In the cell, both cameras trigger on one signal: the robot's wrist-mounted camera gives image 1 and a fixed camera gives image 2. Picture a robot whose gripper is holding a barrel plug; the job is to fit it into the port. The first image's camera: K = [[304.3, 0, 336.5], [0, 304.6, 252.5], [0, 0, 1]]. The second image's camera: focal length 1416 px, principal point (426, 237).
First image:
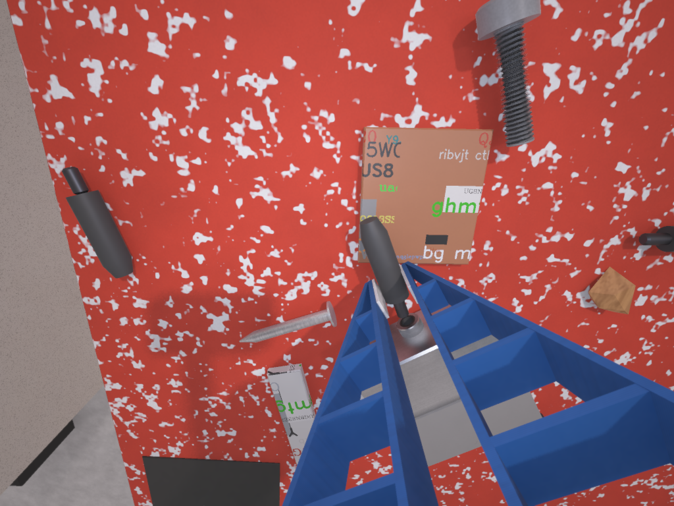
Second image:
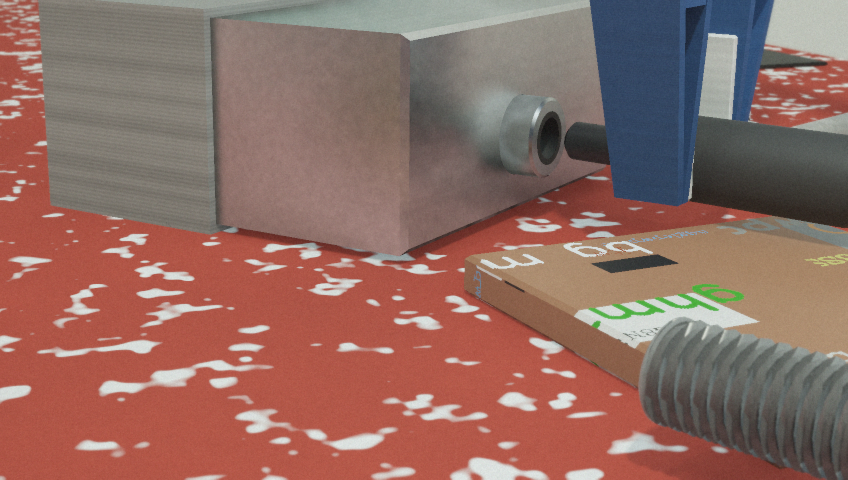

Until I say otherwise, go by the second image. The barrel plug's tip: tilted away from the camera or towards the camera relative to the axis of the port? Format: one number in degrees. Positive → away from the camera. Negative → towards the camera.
8.9
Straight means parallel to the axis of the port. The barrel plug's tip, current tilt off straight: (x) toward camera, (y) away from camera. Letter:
y
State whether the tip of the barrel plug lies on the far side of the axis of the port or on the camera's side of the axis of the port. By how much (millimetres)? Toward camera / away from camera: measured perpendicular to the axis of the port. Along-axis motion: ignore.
Far side, 0.1 mm
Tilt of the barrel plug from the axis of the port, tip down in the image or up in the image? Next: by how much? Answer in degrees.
Up, 1.5°
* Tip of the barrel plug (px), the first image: (403, 315)
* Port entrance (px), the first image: (407, 321)
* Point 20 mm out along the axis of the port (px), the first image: (388, 288)
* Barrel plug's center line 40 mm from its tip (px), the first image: (376, 241)
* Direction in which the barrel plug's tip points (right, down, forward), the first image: [0.37, 0.87, 0.34]
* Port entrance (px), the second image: (549, 138)
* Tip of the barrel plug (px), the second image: (571, 139)
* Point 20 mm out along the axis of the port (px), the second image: (678, 153)
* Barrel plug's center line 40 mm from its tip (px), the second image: (830, 179)
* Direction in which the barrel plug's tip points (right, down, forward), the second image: [-0.76, -0.17, 0.63]
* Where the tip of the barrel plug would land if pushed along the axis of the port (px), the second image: (549, 137)
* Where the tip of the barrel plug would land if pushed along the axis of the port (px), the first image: (407, 321)
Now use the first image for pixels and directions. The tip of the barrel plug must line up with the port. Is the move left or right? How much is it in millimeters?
Right, 0.2 mm
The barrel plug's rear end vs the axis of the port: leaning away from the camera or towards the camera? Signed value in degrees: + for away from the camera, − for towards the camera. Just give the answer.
-1.4
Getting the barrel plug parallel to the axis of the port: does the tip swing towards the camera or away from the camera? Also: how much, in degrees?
Towards, 1.4°
